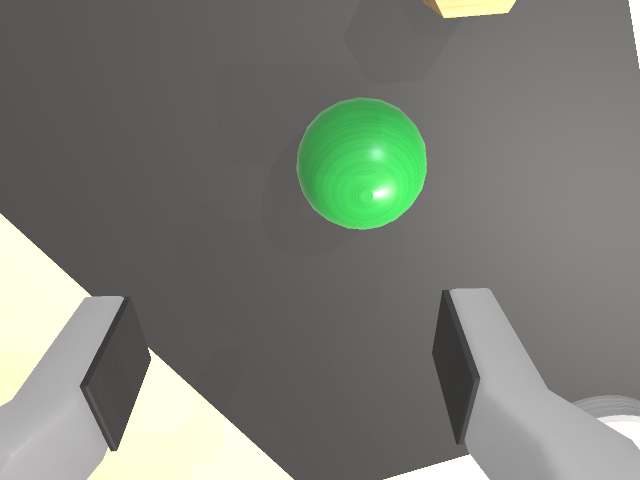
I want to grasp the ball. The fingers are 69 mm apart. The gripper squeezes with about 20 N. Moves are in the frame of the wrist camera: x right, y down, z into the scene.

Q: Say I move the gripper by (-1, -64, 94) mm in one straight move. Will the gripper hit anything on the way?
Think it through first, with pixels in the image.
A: Path of the gripper's tip: (289, 325) to (301, 138)
Height above the table: 142 mm to 28 mm
After 86 mm, a finger hits the ball at (388, 187).
Answer: Yes.
